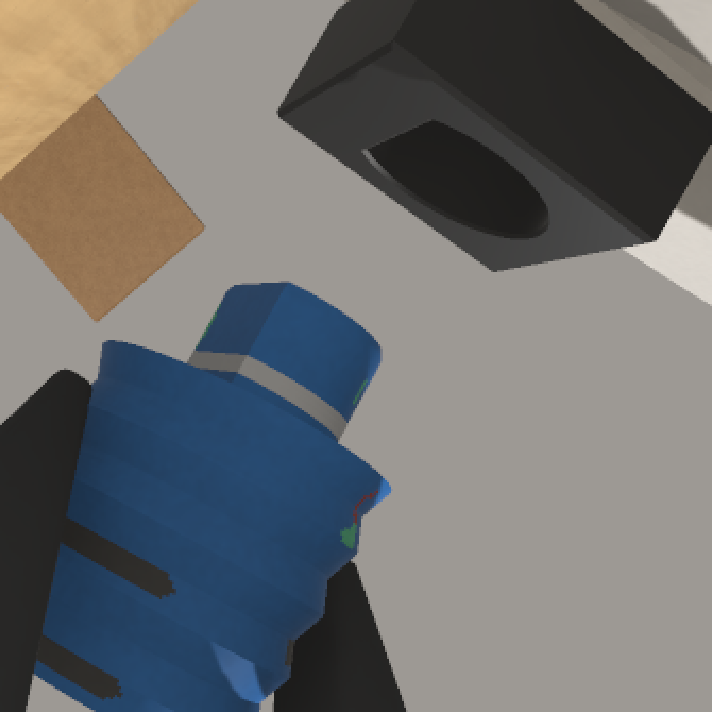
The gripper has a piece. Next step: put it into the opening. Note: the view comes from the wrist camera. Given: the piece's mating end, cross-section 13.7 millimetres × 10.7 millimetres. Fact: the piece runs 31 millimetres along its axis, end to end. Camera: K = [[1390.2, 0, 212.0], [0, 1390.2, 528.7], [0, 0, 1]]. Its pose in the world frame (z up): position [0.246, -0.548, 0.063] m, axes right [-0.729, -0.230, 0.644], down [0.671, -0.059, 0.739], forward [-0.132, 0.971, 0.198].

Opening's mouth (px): [449, 176]
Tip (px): [301, 310]
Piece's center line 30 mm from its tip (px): [99, 677]
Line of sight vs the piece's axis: 78°
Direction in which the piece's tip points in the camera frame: [0.48, -0.88, 0.04]
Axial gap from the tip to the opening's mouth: 14.1 mm
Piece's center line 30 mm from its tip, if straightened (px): [90, 673]
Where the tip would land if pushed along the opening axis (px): [398, 144]
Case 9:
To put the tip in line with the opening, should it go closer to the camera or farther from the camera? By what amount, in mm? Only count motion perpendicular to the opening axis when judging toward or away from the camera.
Farther, 0.4 mm
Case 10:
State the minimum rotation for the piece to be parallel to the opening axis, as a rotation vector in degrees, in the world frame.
[0, 2, -1]
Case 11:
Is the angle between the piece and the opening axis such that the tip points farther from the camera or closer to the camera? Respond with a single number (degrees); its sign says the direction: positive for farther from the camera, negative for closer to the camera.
-2
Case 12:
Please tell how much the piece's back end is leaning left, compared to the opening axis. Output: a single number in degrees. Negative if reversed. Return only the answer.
-1
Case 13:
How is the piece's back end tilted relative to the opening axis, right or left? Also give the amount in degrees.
Right, 1°
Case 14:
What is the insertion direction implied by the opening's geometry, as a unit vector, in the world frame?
[-0.95, 0.00, -0.30]
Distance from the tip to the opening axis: 4.4 mm
